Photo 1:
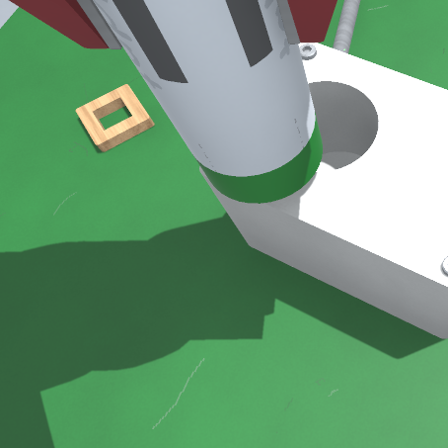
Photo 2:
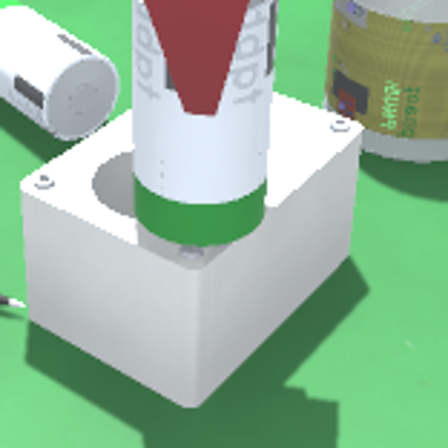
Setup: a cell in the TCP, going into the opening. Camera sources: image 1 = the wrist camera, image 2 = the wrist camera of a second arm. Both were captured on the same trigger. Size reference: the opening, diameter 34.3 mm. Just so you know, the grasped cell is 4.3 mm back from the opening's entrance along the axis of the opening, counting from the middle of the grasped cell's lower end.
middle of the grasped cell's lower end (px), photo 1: (264, 153)
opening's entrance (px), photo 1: (321, 124)
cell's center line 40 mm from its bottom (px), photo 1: (211, 30)
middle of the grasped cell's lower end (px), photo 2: (199, 206)
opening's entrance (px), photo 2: (155, 182)
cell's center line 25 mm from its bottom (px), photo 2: (201, 121)
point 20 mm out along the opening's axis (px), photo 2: (156, 118)
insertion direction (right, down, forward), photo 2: [0.01, 0.87, 0.49]
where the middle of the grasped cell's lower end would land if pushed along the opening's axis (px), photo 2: (198, 220)
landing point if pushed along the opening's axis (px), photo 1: (268, 162)
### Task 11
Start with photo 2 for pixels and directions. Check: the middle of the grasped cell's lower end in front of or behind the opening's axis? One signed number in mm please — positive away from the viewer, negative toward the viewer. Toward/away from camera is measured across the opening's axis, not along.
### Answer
-16
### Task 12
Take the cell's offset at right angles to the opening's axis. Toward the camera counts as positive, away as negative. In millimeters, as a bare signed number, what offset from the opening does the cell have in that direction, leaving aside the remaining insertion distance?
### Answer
16
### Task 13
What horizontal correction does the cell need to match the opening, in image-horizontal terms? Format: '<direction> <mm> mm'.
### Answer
left 11 mm
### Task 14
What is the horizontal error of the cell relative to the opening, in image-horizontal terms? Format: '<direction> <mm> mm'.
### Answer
right 11 mm
